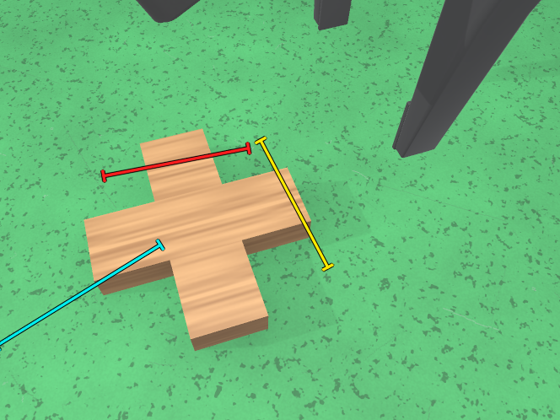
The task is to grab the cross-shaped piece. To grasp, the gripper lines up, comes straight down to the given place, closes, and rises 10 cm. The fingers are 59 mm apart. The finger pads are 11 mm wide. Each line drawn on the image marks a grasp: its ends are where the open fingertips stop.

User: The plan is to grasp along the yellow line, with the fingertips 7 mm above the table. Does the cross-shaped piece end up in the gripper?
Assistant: Yes.
